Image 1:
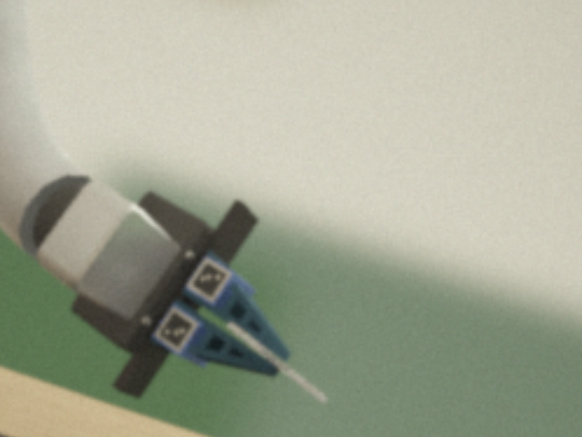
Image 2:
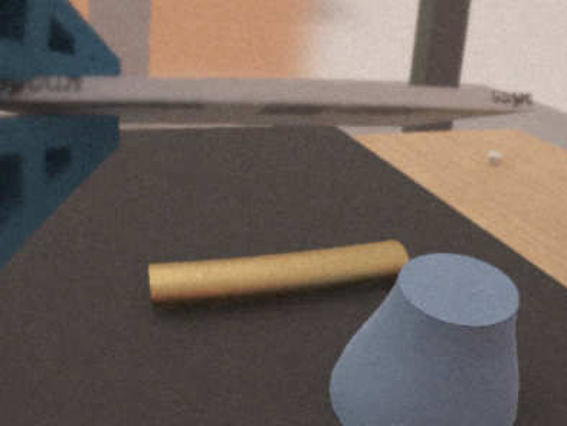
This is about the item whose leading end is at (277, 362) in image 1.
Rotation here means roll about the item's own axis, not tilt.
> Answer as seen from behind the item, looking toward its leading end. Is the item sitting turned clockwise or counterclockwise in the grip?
Counterclockwise

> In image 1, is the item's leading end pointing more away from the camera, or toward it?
Toward
